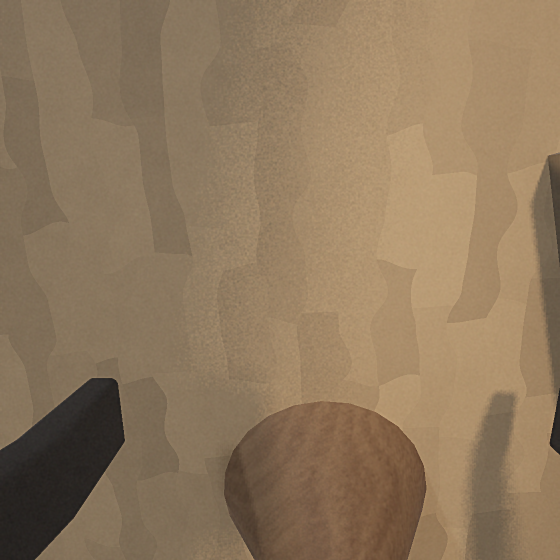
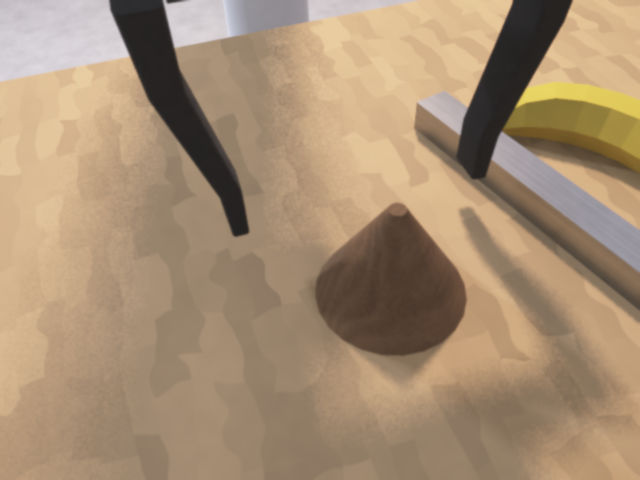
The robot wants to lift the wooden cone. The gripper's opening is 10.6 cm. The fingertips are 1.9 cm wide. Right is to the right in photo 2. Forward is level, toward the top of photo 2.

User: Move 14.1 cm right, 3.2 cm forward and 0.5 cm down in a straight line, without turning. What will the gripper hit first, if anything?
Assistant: The banana
